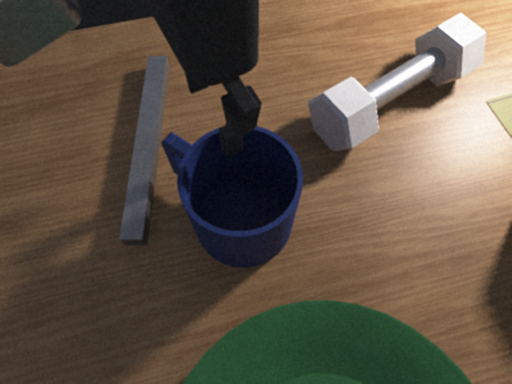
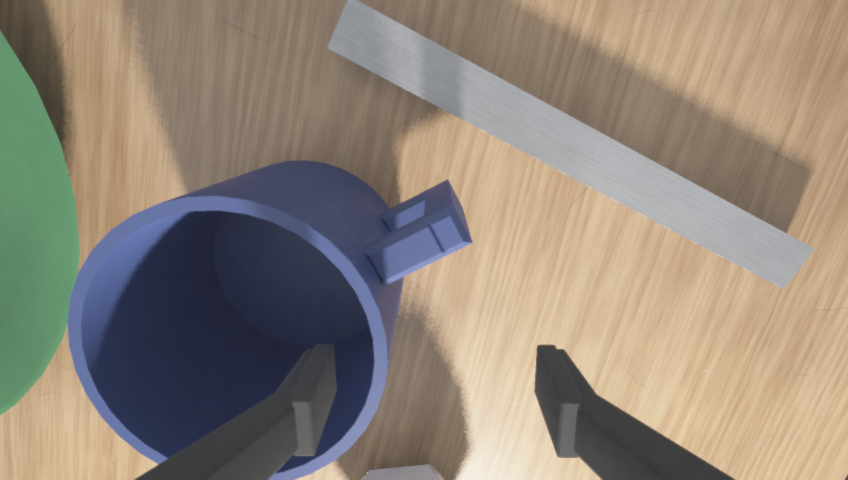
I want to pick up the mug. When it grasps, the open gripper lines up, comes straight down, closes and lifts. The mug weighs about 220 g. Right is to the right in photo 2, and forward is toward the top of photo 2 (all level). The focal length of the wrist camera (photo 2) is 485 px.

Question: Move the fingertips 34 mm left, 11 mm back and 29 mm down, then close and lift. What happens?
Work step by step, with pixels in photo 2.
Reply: Open fingertips: (254, 352) and (414, 352)
Their height above the table: 49 mm
Way in: clear.
The fingers overlap it by 33 mm from their tips.
Width at the pads: 12 mm
Once gripped, the pads press on it head-on.
Weight: about 220 g
Center of mass: (297, 281), 37 mm horizontally from the middle of where it's gripped
The pads can hold that.
Answer: It's held firmly, and lifts cleanly.

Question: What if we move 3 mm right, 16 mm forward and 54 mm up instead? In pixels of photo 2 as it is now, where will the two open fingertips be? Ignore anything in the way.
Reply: (282, 453) and (632, 456)

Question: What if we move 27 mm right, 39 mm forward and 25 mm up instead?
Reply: (435, 257) and (708, 257)
